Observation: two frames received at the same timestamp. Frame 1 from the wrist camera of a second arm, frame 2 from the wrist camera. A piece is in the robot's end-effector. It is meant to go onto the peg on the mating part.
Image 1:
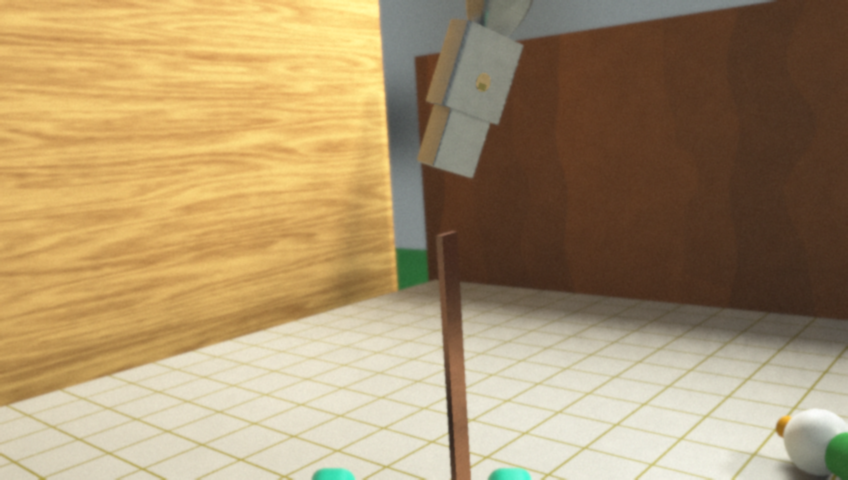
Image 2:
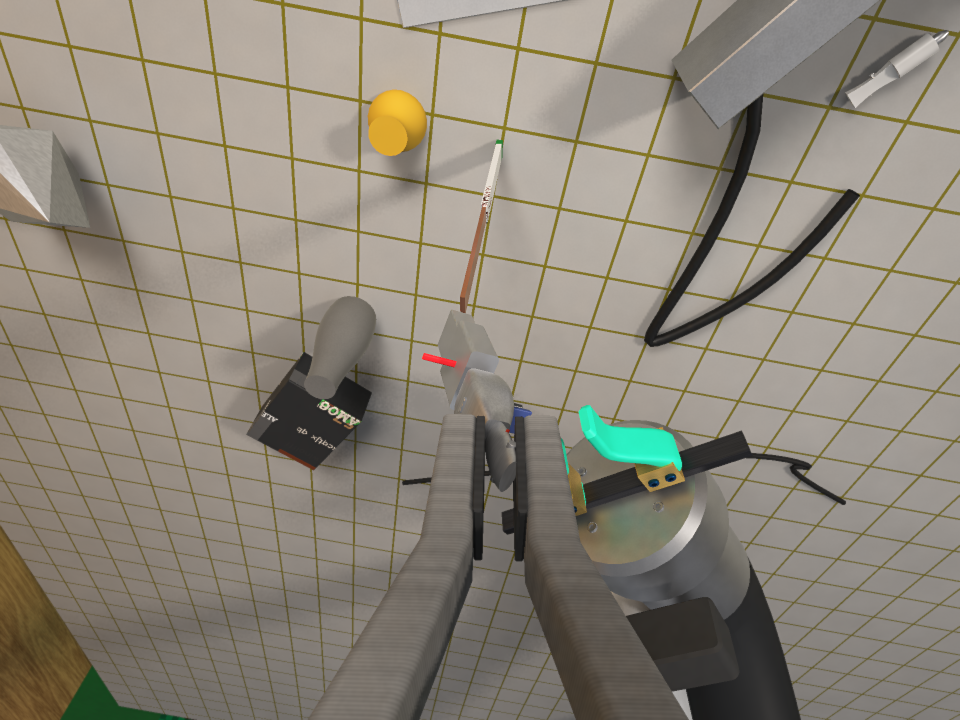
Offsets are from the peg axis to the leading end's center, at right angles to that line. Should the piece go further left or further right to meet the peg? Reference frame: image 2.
right
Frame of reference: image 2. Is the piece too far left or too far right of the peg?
left
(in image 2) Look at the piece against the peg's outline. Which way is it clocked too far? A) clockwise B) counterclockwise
A
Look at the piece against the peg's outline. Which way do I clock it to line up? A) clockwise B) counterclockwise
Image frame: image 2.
B
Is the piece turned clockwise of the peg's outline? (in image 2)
Yes.
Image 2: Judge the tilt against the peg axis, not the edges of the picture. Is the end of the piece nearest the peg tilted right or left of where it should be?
left
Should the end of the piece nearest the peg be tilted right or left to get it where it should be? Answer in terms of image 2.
right
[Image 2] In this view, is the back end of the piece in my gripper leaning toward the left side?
No
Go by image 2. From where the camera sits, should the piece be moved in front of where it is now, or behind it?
behind
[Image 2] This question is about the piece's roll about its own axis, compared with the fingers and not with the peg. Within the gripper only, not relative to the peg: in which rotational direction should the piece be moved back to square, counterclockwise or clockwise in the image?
Counterclockwise
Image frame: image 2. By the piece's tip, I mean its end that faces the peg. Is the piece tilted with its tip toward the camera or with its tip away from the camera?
It's tilted 15.4° with its tip away from the camera.
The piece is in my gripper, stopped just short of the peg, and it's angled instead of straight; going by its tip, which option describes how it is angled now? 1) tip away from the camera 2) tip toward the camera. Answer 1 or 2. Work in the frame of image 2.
1
